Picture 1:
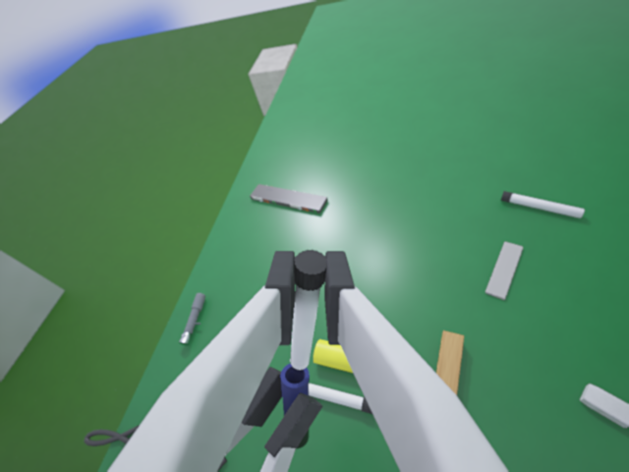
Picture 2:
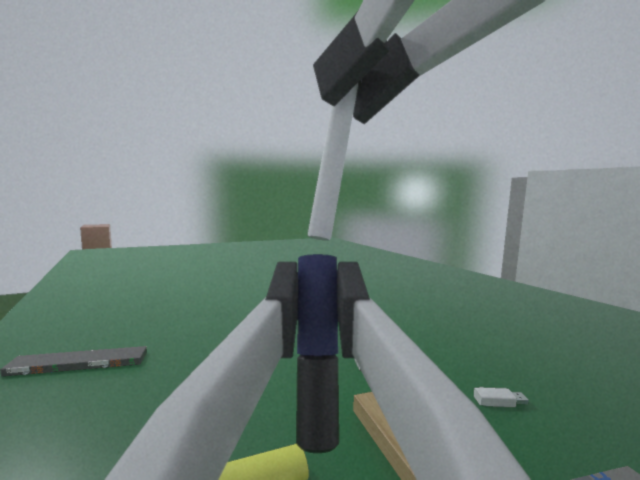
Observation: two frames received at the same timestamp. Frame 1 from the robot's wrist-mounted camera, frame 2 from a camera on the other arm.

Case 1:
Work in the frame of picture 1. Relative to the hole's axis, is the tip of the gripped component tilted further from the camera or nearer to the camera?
further

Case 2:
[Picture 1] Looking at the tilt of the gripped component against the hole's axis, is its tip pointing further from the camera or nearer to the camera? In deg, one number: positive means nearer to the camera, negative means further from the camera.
-10.9

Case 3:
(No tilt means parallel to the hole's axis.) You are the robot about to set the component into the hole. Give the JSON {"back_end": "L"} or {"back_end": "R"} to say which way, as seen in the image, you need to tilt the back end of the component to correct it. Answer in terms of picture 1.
{"back_end": "L"}

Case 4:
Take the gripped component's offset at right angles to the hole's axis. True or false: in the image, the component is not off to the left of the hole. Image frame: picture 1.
True

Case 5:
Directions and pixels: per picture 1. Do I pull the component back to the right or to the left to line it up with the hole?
left

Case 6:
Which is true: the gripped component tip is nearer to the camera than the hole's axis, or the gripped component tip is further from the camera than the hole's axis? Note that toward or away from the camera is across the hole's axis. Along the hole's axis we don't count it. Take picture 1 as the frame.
further

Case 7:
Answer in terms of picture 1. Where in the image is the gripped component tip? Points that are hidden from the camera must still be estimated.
(299, 361)

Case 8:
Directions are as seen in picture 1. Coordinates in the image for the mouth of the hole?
(295, 374)

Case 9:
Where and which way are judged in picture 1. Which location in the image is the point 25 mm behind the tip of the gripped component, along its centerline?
(302, 339)

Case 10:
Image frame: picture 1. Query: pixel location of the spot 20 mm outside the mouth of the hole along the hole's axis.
(294, 352)

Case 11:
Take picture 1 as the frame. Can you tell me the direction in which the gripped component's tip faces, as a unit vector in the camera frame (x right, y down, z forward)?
[-0.08, 0.71, 0.70]

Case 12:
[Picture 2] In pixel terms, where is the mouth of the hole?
(317, 258)

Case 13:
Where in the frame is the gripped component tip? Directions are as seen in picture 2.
(319, 238)

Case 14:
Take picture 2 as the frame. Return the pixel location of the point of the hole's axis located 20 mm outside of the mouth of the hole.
(317, 213)

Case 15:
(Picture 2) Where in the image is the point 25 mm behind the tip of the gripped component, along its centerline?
(328, 184)

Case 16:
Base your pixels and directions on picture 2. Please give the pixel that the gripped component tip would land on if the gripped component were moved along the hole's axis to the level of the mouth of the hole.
(319, 259)

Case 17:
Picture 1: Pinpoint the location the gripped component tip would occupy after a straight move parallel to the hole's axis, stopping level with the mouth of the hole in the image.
(299, 371)
